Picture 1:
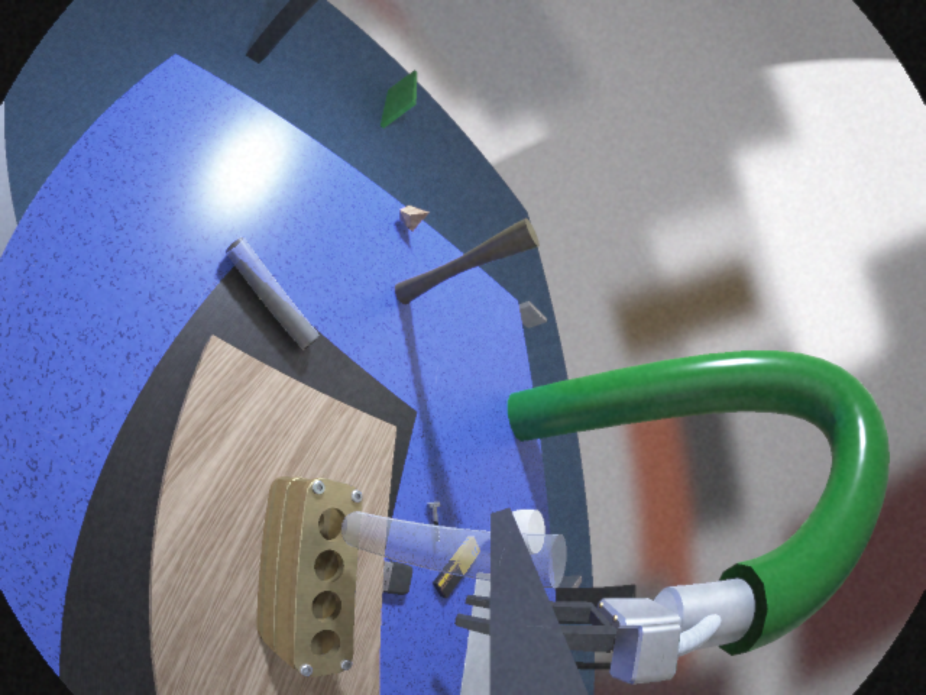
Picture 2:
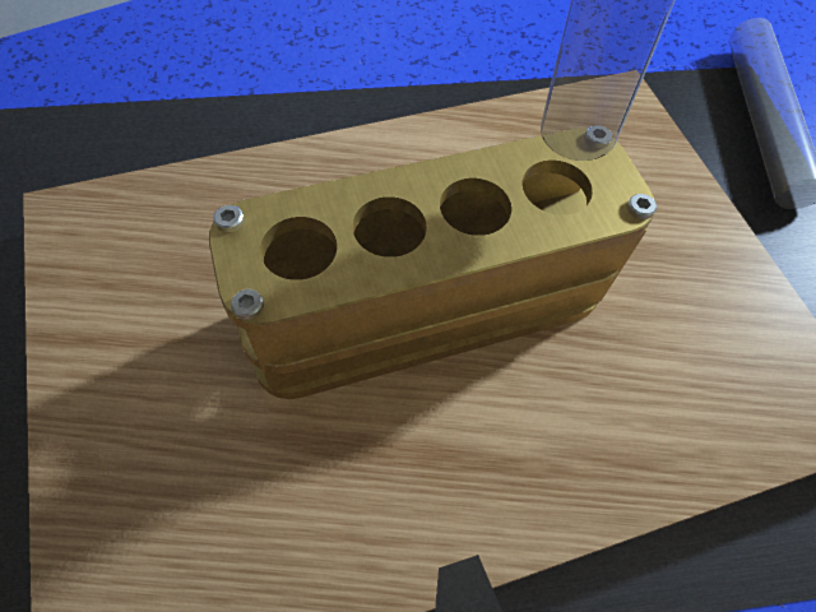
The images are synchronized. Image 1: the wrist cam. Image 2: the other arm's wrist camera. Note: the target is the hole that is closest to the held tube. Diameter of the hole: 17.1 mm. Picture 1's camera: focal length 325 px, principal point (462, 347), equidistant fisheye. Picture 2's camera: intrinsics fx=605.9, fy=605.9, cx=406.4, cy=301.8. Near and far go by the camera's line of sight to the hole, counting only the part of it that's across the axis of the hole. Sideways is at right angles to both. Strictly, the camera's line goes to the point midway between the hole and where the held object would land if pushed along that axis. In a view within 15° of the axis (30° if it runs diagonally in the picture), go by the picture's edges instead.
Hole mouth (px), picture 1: (333, 524)
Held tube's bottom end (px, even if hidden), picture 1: (355, 528)
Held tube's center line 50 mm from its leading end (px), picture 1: (446, 549)
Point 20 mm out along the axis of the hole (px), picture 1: (358, 529)
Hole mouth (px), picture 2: (557, 186)
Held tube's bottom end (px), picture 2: (577, 133)
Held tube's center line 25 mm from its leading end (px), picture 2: (609, 37)
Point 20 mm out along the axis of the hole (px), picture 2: (581, 125)
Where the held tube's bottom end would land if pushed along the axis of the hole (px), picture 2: (557, 186)
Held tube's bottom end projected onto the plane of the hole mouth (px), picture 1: (333, 524)
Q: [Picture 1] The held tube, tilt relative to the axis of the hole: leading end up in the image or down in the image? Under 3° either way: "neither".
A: Up
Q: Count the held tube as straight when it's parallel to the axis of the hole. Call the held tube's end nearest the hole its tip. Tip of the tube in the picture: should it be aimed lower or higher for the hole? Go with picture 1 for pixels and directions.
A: lower
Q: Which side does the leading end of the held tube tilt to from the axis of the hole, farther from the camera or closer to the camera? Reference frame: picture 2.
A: Farther
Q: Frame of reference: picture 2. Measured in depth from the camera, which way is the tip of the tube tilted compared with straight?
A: Away from the camera
